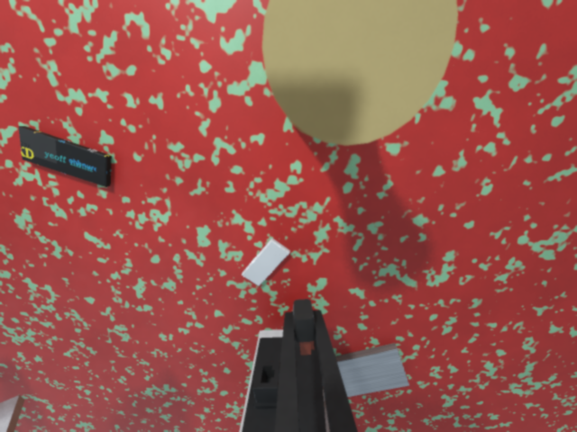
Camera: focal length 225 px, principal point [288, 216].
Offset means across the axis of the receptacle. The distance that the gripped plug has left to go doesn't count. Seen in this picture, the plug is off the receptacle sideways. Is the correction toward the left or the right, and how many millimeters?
Toward the left, 29 mm
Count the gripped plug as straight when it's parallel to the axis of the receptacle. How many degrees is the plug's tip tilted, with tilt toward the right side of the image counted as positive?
-3°
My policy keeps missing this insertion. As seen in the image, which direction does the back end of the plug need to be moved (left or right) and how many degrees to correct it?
Left, 3 degrees
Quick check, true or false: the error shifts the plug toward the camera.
True
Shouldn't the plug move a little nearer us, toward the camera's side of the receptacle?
No
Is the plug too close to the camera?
Yes.
